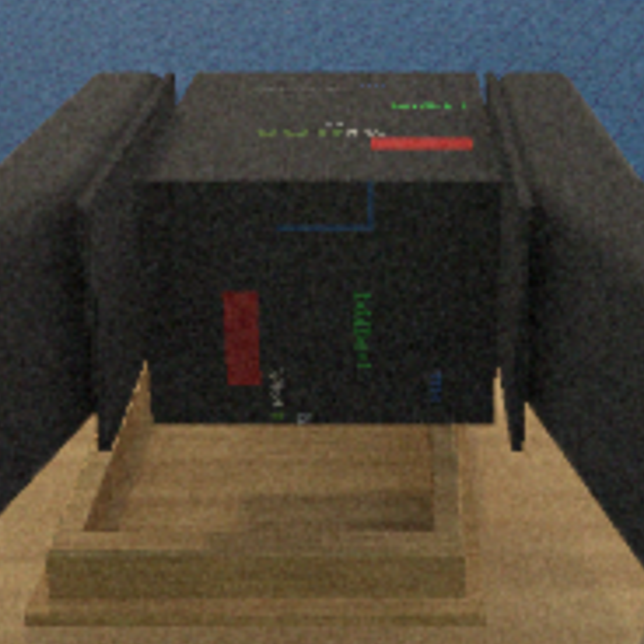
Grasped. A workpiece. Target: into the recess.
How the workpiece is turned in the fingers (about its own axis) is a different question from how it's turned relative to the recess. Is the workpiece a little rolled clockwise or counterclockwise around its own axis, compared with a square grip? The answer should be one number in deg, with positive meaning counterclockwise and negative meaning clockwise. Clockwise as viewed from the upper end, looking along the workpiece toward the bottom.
0

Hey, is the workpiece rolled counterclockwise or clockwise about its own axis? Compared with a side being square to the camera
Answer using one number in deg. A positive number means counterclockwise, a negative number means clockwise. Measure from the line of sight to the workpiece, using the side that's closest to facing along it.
-4

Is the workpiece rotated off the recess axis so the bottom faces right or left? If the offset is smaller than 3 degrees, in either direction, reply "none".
none
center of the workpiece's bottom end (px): (332, 336)
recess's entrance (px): (276, 426)
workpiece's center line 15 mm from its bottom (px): (330, 219)
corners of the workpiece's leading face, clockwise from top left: (208, 267), (471, 267), (494, 425), (152, 425)
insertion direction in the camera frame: [0.00, 0.95, 0.30]
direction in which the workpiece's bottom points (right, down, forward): [0.00, 0.95, 0.30]
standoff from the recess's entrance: 0.0120 m
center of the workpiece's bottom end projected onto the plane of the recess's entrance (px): (334, 424)
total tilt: 0 degrees
